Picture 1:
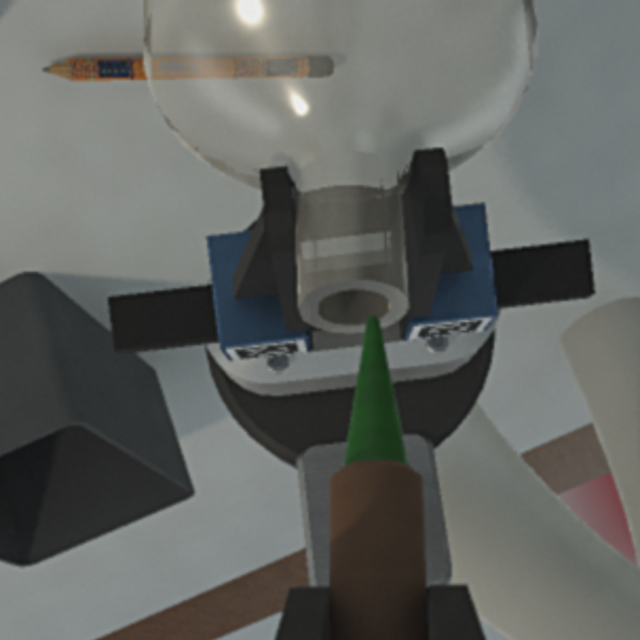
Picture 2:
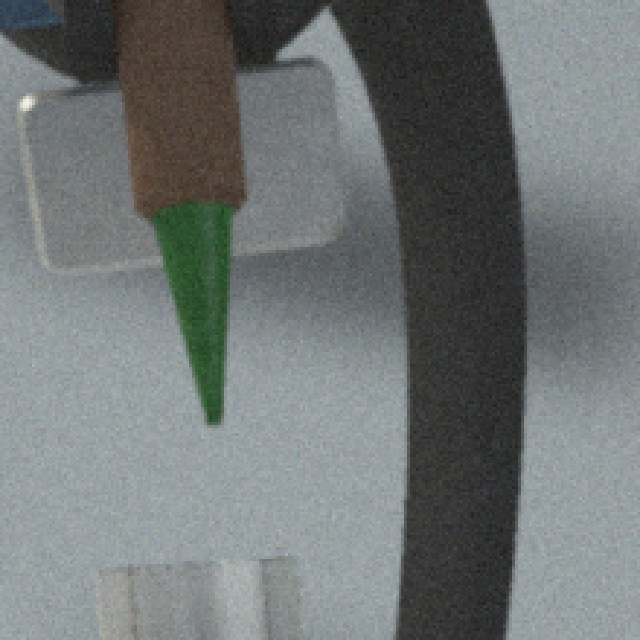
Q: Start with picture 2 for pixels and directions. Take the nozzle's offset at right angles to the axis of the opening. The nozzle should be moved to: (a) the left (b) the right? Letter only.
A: a
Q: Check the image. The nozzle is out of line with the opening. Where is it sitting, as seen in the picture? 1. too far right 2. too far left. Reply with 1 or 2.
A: 1
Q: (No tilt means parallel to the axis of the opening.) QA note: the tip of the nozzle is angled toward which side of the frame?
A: Right
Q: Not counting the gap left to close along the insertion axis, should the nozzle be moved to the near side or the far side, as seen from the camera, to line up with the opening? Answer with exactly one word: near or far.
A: near
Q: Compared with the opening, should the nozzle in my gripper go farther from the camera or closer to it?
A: It should go closer to the camera.
